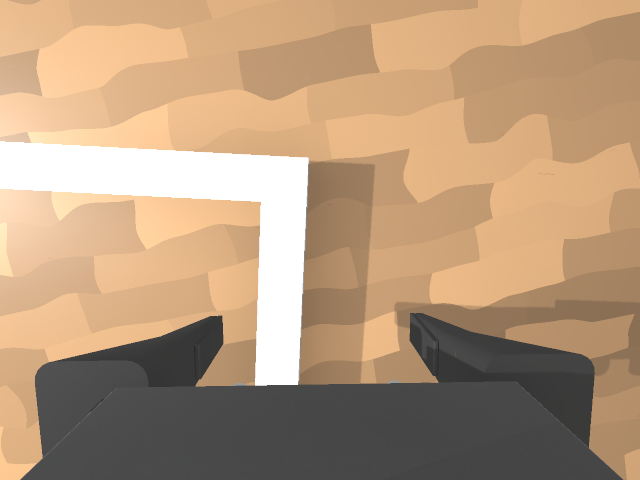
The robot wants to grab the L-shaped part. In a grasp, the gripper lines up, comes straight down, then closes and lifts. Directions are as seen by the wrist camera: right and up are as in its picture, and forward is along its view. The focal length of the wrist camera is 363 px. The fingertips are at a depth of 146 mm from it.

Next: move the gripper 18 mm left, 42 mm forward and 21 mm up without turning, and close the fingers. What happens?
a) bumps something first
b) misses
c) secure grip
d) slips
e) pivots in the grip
c

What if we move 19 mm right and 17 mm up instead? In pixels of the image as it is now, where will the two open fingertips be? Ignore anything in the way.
(270, 287) and (456, 284)

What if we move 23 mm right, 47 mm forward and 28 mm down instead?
(290, 359) and (431, 357)
